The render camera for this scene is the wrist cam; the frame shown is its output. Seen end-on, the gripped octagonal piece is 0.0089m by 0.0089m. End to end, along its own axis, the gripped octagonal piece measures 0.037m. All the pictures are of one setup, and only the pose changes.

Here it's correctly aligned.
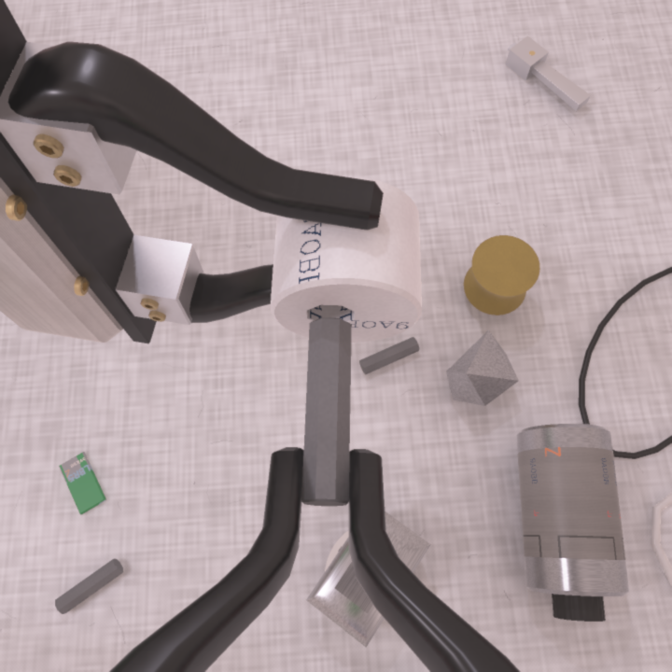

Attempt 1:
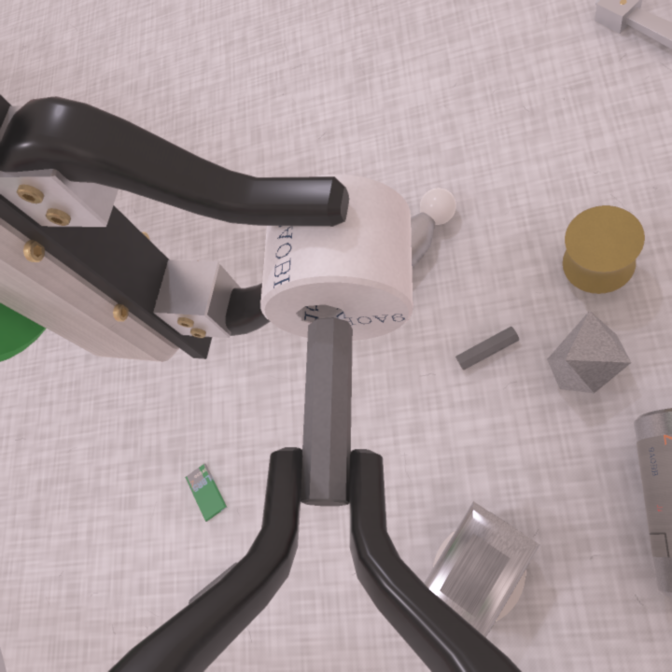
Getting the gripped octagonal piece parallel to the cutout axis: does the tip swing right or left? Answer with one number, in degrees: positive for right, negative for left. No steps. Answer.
0
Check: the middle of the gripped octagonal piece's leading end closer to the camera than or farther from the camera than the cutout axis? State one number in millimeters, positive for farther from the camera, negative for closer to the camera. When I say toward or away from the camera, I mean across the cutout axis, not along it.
-0.4
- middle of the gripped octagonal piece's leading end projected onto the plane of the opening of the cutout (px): (330, 314)

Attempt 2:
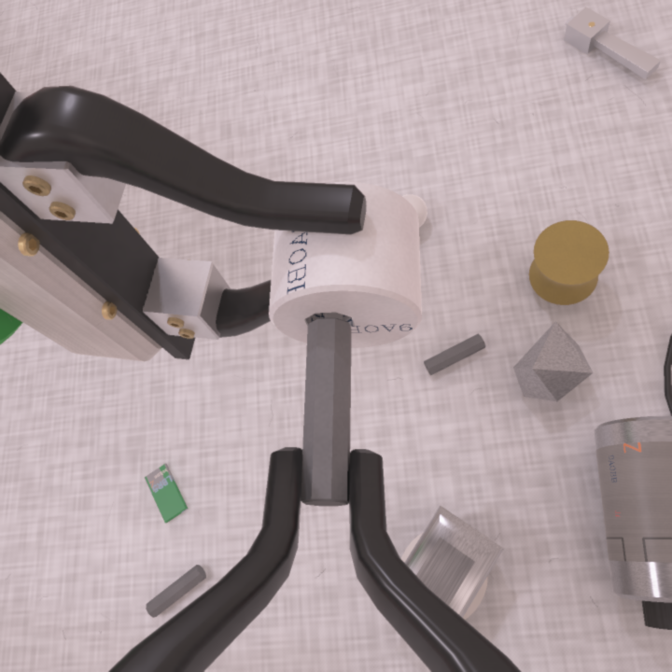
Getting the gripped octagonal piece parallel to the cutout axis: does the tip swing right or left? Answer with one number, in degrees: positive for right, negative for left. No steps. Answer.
0
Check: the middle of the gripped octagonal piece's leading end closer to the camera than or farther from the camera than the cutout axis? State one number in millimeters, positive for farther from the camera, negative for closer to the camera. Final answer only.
0.0
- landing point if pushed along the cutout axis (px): (329, 322)

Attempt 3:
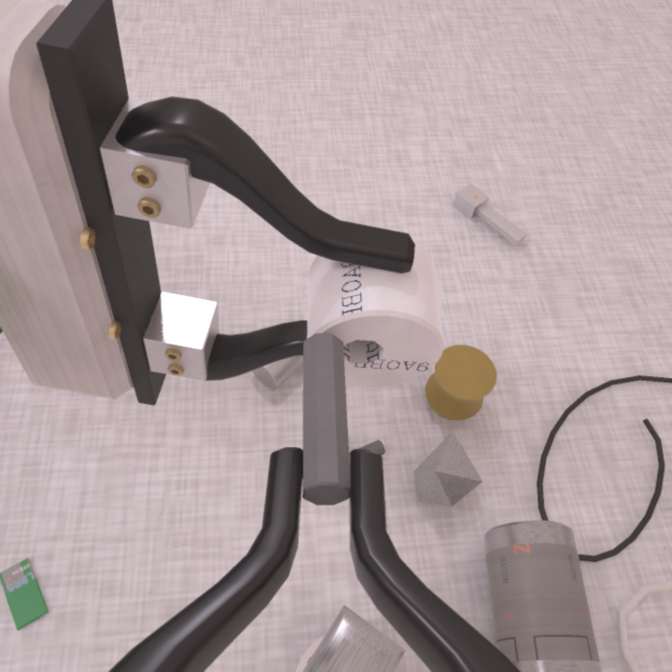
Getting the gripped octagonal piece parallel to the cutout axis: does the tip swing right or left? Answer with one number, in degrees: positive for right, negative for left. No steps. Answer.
+2
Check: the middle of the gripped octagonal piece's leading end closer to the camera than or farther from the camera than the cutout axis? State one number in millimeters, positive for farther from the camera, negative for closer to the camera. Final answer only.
-5.9
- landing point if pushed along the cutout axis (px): (323, 339)

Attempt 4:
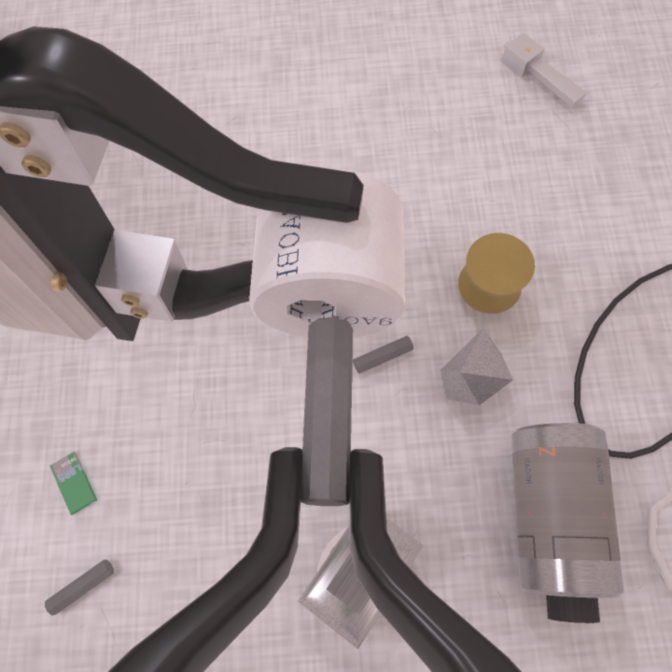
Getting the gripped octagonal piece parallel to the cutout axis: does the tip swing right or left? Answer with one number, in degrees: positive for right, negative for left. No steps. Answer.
0
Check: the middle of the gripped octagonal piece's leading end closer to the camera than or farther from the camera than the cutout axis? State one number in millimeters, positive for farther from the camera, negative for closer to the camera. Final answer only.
+3.1
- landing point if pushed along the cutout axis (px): (331, 317)

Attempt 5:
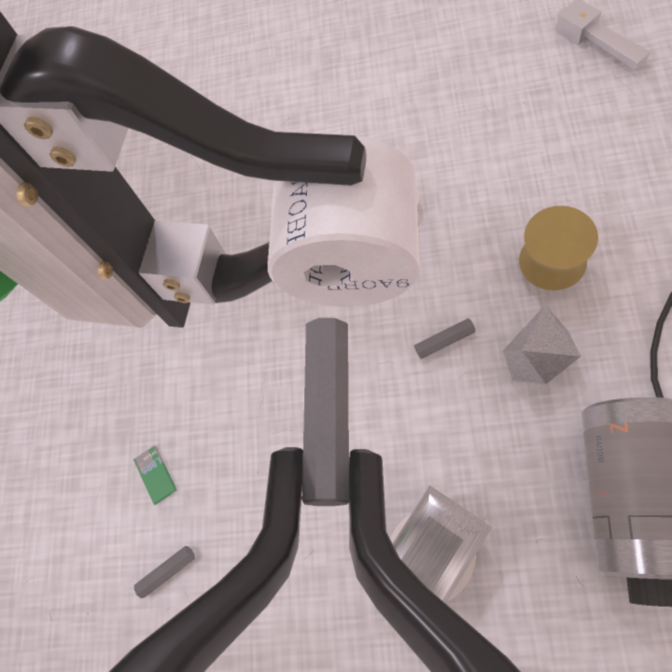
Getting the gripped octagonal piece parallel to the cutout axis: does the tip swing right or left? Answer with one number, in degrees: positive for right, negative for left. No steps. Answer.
+1
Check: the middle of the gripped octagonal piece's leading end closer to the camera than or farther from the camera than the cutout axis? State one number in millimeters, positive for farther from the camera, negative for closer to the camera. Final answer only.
+2.5
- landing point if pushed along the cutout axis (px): (328, 282)

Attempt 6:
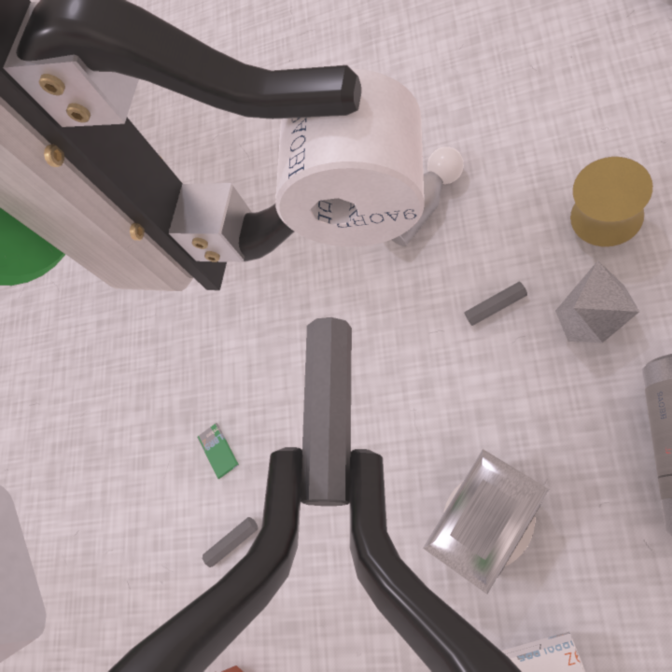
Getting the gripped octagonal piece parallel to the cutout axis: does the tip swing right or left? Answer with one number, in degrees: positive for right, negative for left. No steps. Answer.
0
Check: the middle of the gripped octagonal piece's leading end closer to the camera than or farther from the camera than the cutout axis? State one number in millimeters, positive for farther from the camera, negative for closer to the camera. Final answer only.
+4.7
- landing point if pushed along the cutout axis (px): (332, 223)

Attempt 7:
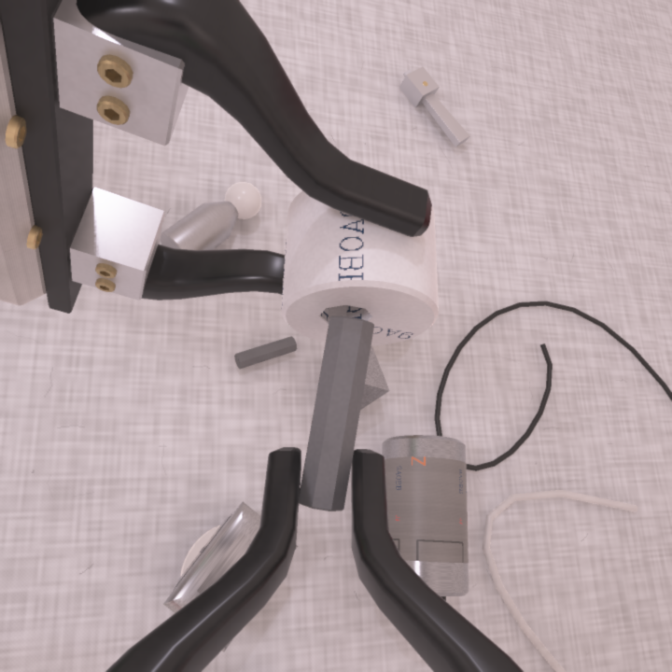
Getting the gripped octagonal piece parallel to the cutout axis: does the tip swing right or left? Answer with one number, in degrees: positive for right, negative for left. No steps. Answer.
-9
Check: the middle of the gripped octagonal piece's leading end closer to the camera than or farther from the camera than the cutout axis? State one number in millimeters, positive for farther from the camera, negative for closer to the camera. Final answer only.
-2.7
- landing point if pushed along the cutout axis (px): (352, 311)
